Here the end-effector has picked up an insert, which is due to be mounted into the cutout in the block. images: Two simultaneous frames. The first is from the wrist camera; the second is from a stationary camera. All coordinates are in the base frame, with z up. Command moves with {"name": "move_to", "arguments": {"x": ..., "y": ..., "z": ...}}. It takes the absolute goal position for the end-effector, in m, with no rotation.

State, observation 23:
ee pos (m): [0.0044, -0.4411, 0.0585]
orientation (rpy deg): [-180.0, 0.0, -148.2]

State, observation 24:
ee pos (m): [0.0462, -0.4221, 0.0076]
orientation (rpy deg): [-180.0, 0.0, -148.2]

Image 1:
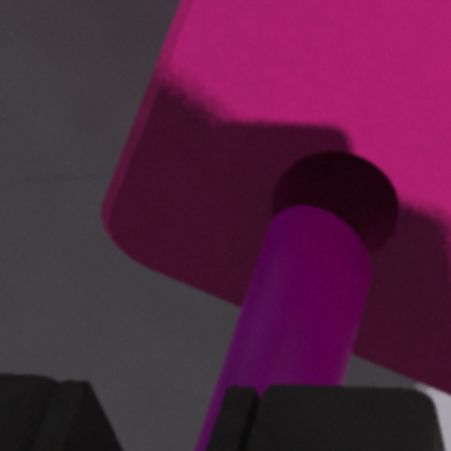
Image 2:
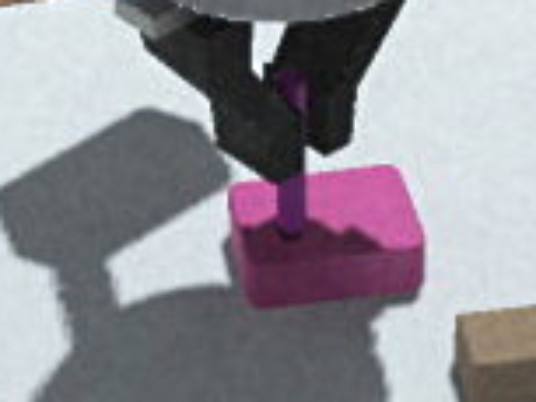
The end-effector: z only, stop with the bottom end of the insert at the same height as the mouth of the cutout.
{"name": "move_to", "arguments": {"x": 0.0462, "y": -0.4221, "z": 0.0047}}
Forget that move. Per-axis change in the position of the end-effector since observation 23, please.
[0.0418, 0.0190, -0.0509]
